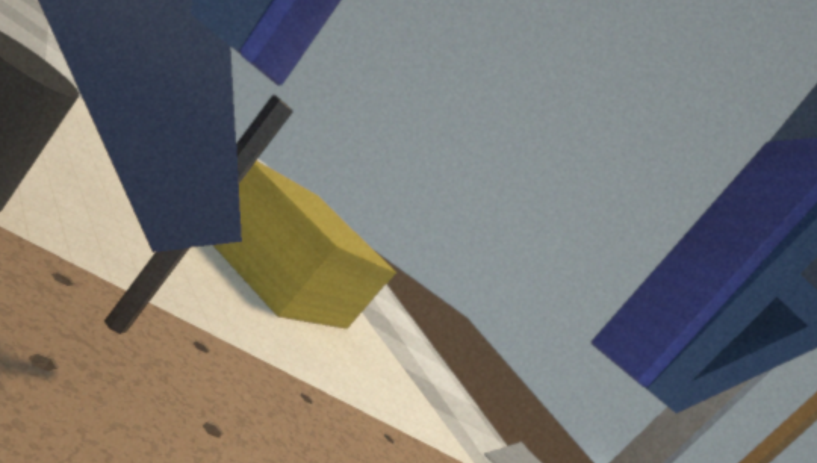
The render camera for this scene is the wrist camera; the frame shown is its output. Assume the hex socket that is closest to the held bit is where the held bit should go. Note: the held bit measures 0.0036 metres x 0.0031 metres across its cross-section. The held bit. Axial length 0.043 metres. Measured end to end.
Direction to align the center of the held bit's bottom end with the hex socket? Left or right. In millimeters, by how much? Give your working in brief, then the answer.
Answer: Tip at [114, 327], hex socket at [43, 361]
Gap along the axis ≈ 10.2 mm
Pushed straight in, it lands at [78, 375]
Its miss has a component of 36.8 px right
Scale that way ≈ 7.29 px/mm
Offset = 36.8 / 7.29 = 5.0 mm
Answer: left, 5.0 mm
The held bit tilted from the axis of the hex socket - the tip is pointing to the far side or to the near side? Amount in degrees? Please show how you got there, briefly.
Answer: If it were straight, the held bit would be seen about 63° from end-on
It's seen about 65° from end-on
Its upper end leans 65 - 63 = 2° to the far side, so its tip points to the near side
Answer: near side, 2°
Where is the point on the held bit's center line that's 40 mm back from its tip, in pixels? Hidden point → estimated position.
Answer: [272, 116]
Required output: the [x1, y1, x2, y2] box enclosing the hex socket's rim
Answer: [29, 352, 56, 370]
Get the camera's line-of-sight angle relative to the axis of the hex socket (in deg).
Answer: 58°
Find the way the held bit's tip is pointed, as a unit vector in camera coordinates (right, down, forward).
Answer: [-0.65, 0.74, 0.17]
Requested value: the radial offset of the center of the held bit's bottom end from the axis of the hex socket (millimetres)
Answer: 5.2 mm
